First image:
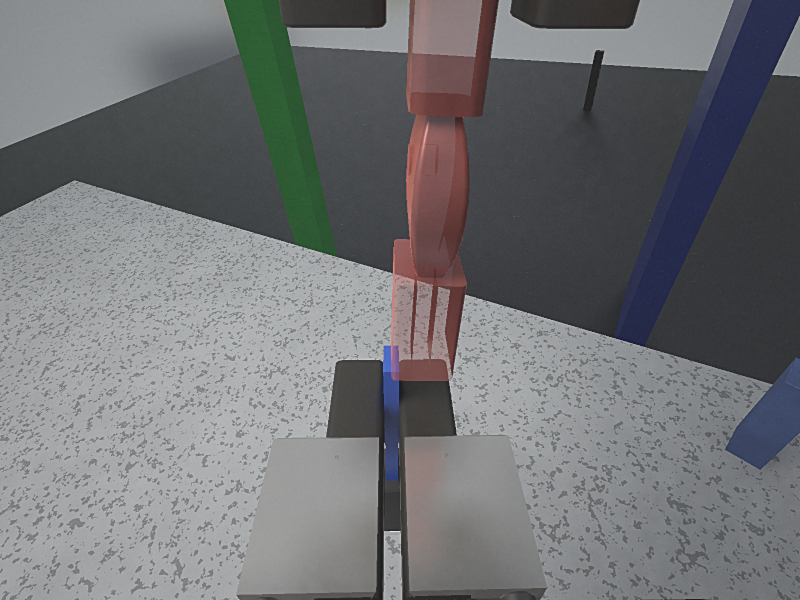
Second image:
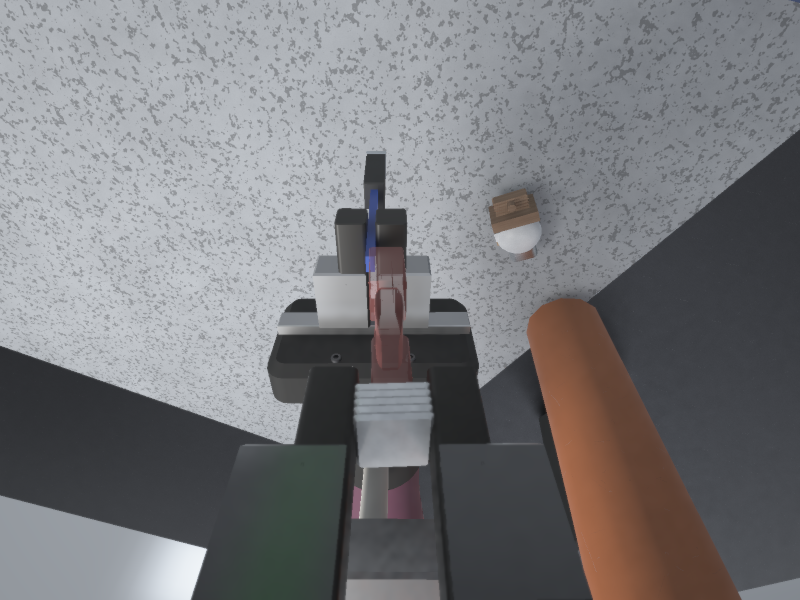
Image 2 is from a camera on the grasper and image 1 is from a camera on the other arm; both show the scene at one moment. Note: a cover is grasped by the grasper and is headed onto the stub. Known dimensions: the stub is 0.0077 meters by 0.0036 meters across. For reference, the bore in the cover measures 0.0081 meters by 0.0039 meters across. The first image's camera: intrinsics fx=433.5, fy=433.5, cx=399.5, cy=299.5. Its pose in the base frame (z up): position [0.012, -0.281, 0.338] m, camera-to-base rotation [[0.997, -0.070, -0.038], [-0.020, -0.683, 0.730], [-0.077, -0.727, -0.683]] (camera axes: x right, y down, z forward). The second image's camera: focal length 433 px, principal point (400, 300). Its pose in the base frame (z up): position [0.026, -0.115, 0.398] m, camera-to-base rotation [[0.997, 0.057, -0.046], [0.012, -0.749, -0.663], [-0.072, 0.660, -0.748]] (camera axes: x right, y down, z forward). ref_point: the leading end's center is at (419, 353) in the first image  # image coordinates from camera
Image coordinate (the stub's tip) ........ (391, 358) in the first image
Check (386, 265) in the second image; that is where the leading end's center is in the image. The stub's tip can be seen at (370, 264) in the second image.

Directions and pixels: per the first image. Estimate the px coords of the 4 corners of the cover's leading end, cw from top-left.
(390, 329), (444, 329), (452, 382), (391, 381)

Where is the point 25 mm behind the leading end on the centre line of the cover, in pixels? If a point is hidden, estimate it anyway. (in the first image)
(428, 258)

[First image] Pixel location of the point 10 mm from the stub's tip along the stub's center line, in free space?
(390, 328)

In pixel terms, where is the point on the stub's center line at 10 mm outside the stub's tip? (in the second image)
(369, 280)

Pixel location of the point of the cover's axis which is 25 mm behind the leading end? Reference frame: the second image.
(388, 302)

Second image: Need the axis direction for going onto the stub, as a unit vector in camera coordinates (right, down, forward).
[-0.01, -0.67, 0.74]

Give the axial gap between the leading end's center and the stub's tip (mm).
1.3

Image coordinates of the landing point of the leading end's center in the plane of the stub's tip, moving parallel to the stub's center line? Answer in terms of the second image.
(386, 263)

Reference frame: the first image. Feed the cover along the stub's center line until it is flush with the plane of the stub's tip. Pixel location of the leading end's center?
(419, 357)

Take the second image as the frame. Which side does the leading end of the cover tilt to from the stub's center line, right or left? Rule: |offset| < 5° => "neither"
neither

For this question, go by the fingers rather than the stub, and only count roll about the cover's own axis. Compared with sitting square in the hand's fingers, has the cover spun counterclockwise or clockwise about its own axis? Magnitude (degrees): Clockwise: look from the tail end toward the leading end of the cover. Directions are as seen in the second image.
0°

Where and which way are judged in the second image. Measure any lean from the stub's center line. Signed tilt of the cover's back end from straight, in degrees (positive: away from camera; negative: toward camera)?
-7°

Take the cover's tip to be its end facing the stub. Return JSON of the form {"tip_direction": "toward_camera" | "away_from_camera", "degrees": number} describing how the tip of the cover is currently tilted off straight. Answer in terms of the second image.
{"tip_direction": "away_from_camera", "degrees": 7}

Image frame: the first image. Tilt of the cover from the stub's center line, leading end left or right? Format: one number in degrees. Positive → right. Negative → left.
-1

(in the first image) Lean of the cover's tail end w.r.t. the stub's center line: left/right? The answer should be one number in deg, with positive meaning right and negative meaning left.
1

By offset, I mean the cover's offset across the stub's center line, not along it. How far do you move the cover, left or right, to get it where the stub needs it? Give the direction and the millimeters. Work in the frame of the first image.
6.4 mm left

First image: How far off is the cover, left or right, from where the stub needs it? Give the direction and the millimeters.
6.4 mm right
